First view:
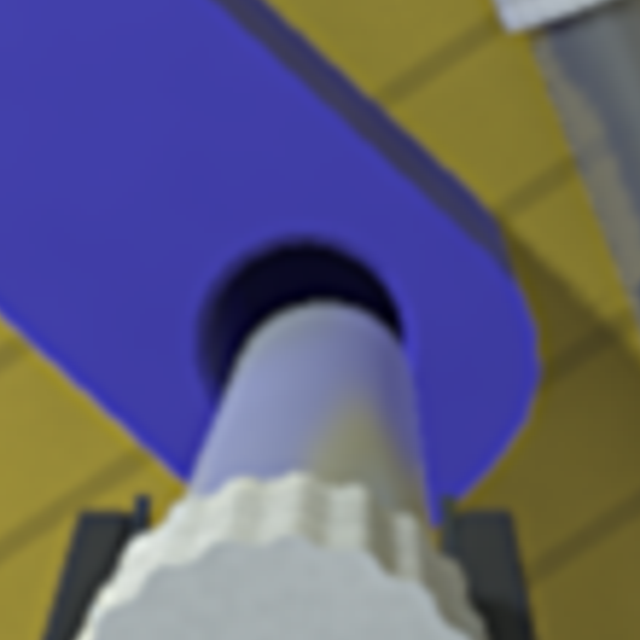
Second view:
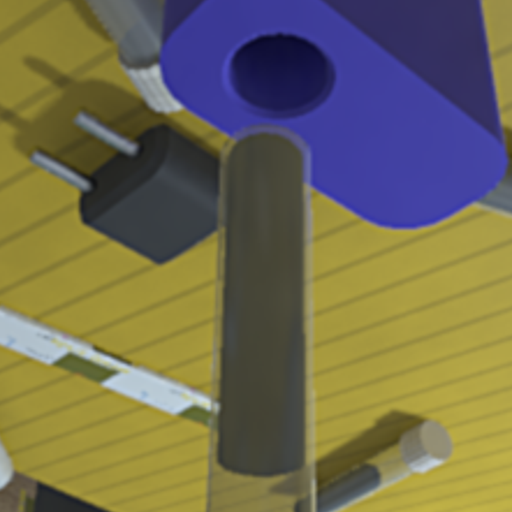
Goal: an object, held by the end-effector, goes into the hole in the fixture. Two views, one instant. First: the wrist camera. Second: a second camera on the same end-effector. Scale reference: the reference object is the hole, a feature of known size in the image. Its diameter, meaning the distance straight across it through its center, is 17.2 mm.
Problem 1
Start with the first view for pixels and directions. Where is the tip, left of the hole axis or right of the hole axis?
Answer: right

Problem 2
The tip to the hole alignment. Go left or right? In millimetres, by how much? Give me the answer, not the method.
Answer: 2.1 mm left

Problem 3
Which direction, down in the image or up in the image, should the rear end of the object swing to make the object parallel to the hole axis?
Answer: down

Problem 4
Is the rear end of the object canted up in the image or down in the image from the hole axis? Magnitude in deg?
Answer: 3 degrees up

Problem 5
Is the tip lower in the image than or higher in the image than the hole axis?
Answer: lower

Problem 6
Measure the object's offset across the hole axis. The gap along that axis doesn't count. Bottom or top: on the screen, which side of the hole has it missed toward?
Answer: bottom
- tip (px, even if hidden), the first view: (324, 393)
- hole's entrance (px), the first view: (305, 343)
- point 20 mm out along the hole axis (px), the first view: (296, 389)
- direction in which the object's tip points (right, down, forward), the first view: [0.00, -0.02, 1.00]
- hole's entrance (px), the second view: (278, 78)
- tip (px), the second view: (265, 151)
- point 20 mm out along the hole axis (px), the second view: (279, 168)
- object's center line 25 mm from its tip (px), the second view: (264, 285)
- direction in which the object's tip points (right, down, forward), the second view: [0.00, -0.89, 0.45]
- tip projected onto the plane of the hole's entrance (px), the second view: (266, 74)
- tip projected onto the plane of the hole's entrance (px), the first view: (329, 353)
